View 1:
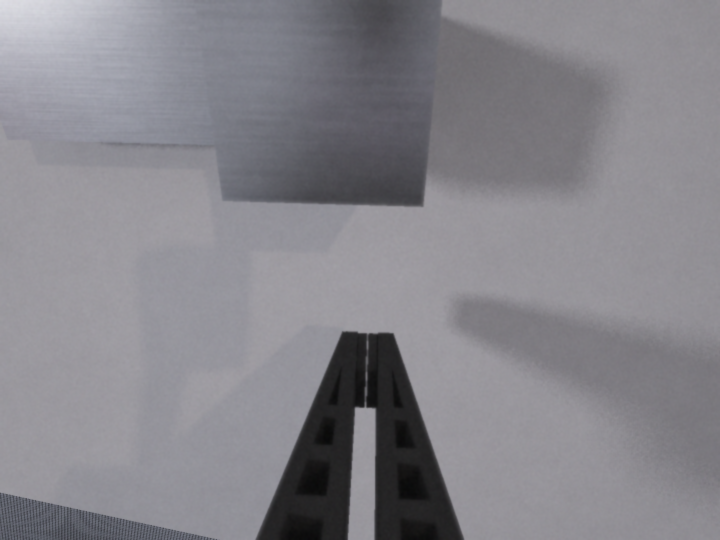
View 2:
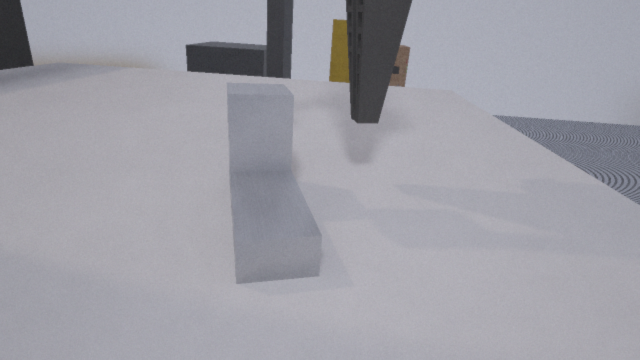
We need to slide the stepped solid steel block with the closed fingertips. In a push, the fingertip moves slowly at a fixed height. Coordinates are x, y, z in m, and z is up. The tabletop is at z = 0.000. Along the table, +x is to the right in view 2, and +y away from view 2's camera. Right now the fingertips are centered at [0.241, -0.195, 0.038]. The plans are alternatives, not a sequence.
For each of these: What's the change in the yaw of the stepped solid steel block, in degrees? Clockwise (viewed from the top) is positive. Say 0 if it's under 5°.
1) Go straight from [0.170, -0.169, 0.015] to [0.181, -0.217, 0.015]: 0
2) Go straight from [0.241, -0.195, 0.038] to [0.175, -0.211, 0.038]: -27
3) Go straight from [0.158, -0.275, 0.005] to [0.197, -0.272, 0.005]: -27
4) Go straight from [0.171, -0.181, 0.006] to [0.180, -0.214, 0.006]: 0
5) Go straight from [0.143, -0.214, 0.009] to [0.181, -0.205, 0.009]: 27
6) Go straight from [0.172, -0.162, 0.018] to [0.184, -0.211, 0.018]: 0
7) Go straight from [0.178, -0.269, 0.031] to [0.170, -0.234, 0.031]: 7
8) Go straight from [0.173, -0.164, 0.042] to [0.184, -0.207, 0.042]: 0
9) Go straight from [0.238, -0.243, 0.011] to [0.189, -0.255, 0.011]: 28
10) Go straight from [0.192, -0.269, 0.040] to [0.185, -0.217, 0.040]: 0
